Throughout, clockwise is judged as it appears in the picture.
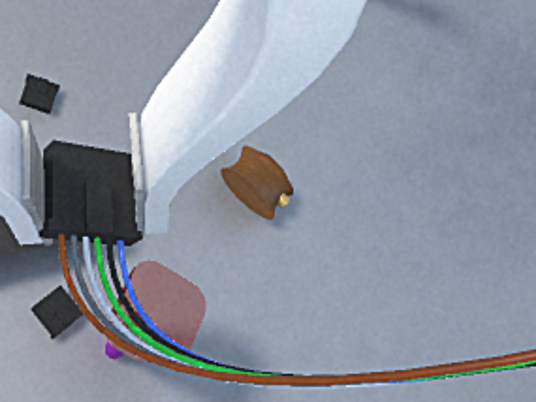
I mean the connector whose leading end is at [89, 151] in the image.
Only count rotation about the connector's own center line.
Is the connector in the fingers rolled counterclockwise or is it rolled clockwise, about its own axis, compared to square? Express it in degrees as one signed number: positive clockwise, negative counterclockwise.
29
